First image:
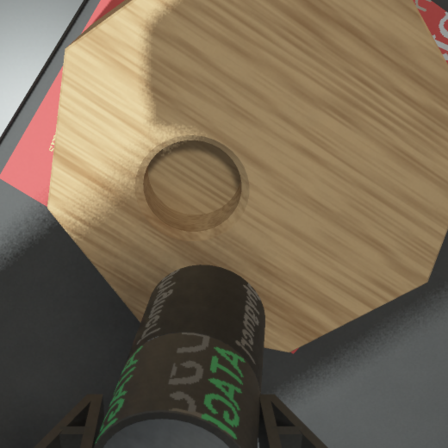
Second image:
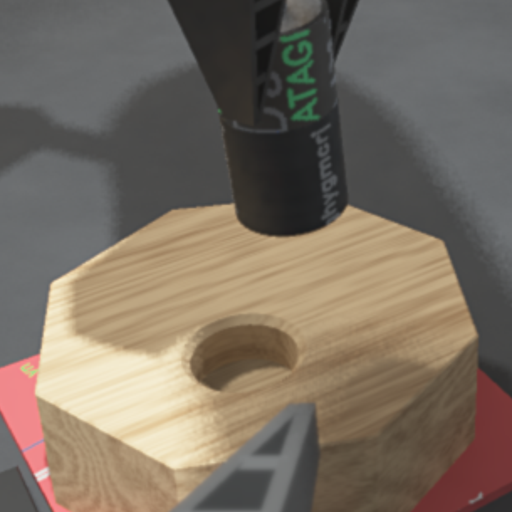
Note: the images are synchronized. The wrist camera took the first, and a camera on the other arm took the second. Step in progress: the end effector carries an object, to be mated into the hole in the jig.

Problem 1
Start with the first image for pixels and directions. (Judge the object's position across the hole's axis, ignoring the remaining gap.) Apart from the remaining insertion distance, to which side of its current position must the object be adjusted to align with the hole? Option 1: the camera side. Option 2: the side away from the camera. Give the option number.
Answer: 1
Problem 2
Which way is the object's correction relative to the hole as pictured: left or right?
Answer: Left
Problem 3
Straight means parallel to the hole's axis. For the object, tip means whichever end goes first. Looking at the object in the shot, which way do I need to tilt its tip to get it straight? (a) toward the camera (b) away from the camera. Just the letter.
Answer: a
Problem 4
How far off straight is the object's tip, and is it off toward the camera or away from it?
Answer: 2°, away from the camera
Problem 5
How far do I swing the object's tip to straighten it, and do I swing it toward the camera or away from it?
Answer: 2°, toward the camera
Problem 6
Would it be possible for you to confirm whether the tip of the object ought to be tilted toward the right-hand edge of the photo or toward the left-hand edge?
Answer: It ought to be tilted toward the left-hand edge.
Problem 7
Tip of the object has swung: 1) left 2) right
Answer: 2
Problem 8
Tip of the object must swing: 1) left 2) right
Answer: 1
